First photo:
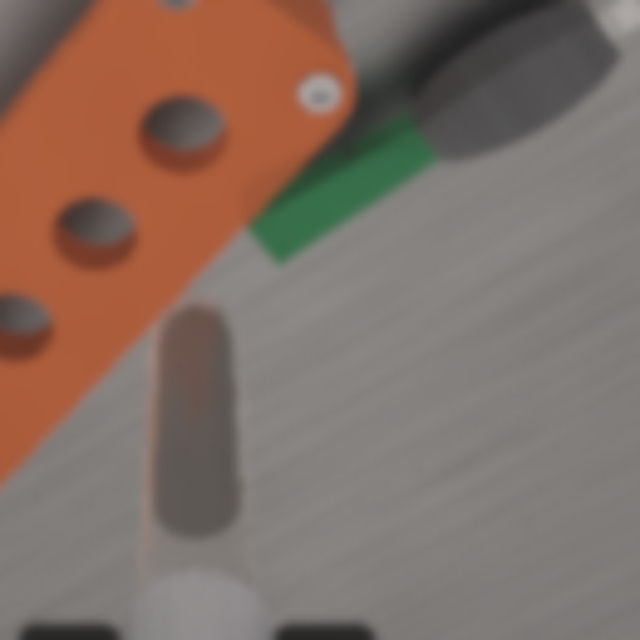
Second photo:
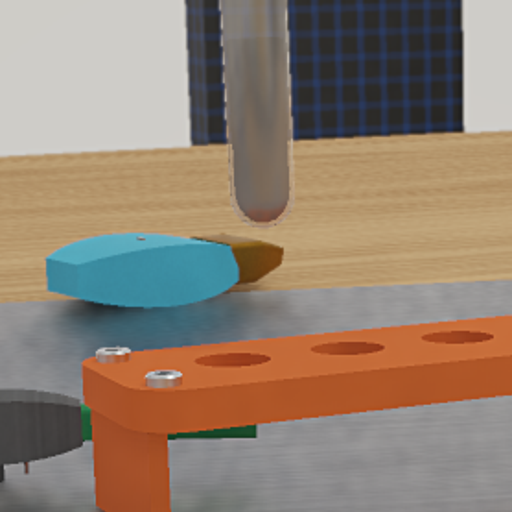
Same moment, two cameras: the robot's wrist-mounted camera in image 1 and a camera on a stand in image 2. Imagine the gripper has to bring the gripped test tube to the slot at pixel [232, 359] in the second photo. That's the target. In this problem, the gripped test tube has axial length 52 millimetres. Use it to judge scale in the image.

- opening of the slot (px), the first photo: (183, 134)
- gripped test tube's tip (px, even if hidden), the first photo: (195, 315)
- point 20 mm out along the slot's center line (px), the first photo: (181, 224)
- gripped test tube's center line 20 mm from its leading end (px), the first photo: (196, 436)
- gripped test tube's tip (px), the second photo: (263, 227)
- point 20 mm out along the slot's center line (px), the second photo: (227, 229)
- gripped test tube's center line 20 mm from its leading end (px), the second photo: (257, 98)
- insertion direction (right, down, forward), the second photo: [0.02, 0.97, 0.24]
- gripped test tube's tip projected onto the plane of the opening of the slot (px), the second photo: (267, 344)
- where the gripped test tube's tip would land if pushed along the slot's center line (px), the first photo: (195, 224)

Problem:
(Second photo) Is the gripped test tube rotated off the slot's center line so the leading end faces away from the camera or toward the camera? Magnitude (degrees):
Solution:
1 degree away

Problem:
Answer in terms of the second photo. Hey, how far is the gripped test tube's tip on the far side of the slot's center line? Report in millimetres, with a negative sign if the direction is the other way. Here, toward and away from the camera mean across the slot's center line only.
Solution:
12.6

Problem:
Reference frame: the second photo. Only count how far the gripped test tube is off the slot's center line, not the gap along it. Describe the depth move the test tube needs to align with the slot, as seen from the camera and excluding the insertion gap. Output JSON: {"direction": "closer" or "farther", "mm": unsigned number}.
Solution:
{"direction": "closer", "mm": 12.6}

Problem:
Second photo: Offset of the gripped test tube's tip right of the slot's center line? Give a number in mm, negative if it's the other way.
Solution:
5.6
